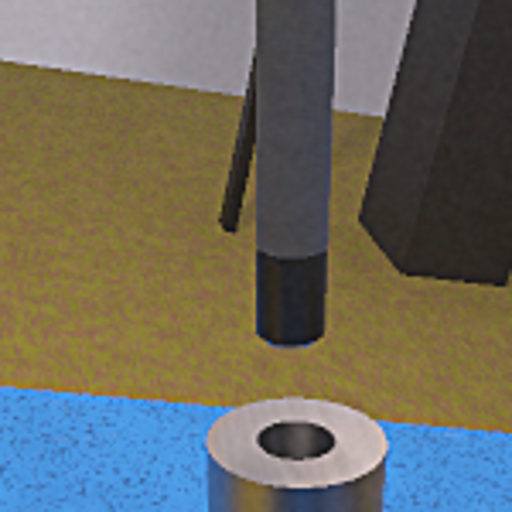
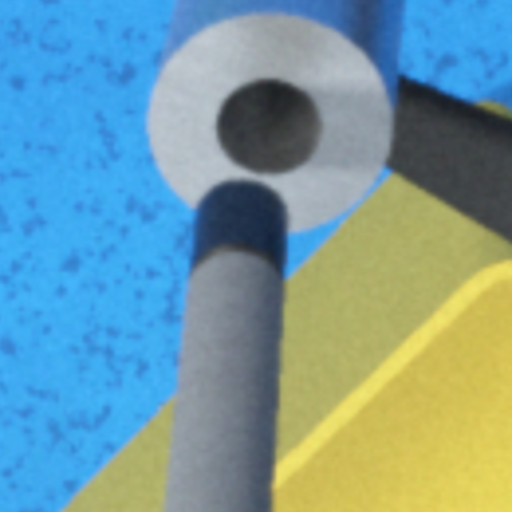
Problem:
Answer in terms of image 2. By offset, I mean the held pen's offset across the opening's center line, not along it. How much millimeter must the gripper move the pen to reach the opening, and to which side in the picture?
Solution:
0.9 mm to the right
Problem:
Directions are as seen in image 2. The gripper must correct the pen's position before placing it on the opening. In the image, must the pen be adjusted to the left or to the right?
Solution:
To the right
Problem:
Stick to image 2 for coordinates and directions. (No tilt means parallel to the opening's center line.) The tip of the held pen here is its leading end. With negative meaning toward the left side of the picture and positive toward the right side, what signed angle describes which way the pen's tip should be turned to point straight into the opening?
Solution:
+3.3°
